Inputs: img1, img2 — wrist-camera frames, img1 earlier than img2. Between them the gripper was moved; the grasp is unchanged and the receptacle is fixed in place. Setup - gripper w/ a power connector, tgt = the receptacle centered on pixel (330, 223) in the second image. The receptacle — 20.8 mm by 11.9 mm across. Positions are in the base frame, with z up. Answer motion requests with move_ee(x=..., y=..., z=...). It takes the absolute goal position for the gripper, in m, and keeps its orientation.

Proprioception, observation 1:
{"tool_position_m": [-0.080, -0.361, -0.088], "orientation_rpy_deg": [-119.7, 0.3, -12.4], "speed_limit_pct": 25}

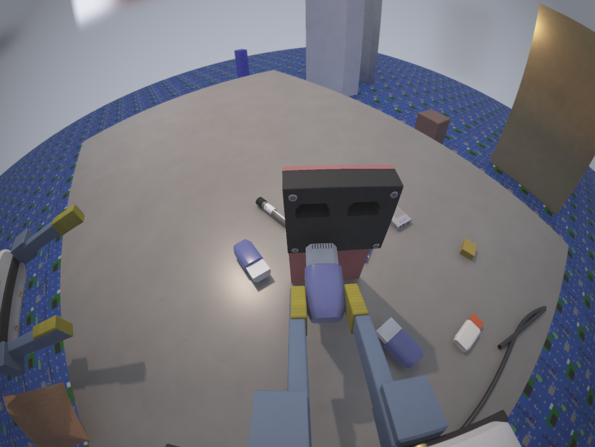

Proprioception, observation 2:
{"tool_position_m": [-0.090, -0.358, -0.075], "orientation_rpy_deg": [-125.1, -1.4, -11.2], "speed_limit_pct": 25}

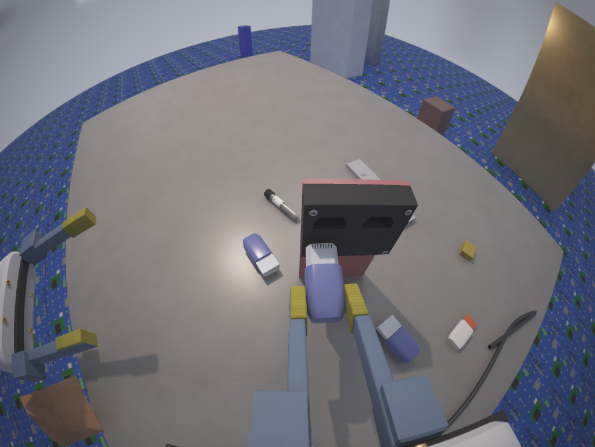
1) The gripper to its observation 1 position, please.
move_ee(x=-0.080, y=-0.361, z=-0.088)
